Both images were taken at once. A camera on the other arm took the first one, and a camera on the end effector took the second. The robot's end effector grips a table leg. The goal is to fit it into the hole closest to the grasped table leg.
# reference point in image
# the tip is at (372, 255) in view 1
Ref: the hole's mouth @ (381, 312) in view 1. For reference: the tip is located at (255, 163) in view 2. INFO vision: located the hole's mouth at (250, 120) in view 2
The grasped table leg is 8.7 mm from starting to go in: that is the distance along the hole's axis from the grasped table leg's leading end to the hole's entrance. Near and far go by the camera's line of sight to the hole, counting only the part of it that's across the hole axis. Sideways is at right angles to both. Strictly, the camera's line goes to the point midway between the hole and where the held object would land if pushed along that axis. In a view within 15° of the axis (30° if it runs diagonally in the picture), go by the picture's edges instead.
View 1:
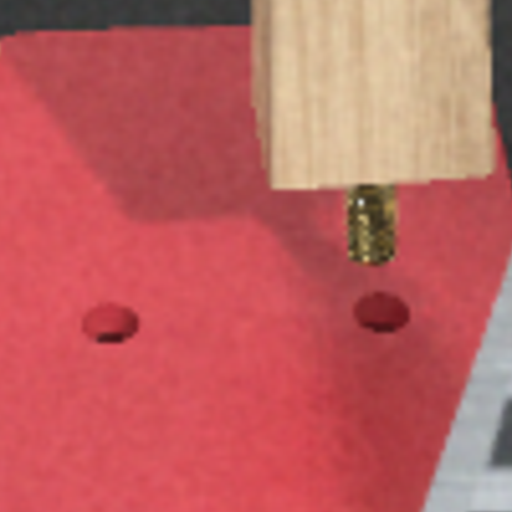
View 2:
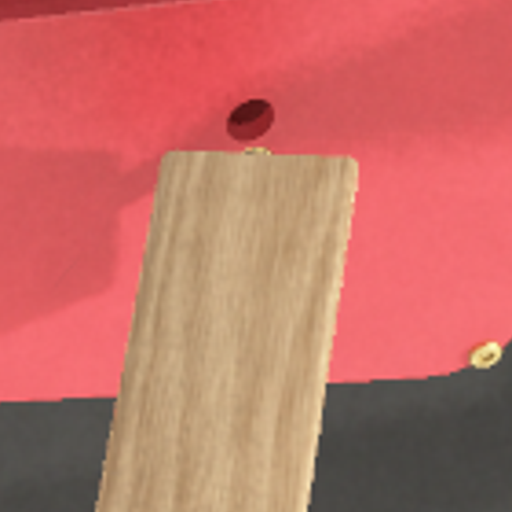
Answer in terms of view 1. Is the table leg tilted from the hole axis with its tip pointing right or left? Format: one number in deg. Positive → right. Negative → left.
4
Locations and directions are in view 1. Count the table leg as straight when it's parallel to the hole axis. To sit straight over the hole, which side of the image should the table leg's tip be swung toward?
Left
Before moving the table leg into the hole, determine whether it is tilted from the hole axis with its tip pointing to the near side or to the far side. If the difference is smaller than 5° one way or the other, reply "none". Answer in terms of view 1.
Near side
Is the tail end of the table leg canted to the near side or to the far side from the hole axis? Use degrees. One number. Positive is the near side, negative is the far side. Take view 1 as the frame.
-13
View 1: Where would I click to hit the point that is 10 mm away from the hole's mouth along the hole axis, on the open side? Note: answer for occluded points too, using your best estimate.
(386, 248)
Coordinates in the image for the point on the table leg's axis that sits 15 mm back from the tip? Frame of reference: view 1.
(370, 137)
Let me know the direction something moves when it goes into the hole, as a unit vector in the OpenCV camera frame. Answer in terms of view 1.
[-0.04, 0.84, 0.54]
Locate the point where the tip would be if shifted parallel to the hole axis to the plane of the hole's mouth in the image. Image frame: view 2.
(246, 130)
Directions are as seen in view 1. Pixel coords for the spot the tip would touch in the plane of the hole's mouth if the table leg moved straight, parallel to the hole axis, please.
(368, 310)
